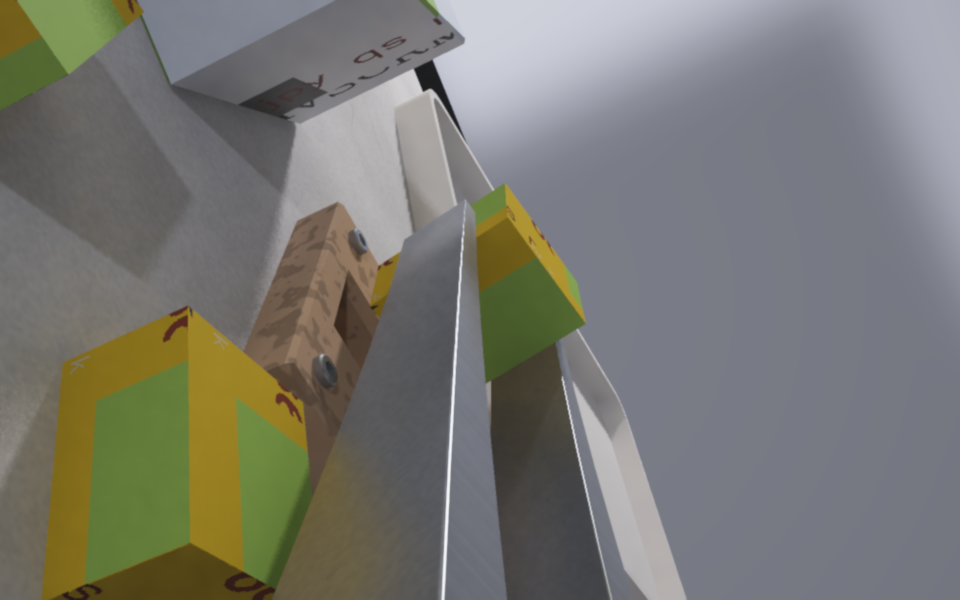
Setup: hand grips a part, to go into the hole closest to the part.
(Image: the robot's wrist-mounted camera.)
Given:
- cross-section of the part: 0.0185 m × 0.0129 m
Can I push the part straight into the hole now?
No. Swing the part's rear end 8.5 deg down in the image and 3.5 deg away from the camera, pivoting on its leading end. Shift the part 1.4 mm down in the image. Then slide it straight in.
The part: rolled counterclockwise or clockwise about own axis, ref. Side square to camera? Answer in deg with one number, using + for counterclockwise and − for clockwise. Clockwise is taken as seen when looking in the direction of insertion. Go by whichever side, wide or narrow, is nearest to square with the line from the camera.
+21.8
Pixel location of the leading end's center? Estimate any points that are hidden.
(414, 334)
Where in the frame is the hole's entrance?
(380, 359)
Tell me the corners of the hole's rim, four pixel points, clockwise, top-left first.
(352, 283), (413, 384), (408, 436), (341, 329)
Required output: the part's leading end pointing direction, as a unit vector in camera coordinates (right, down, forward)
[-0.82, 0.51, 0.25]
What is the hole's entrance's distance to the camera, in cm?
14.1 cm
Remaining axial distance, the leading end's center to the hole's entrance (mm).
6.1 mm
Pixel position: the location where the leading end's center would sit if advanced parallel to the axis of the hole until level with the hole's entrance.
(375, 350)
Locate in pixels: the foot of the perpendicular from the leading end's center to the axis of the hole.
(418, 342)
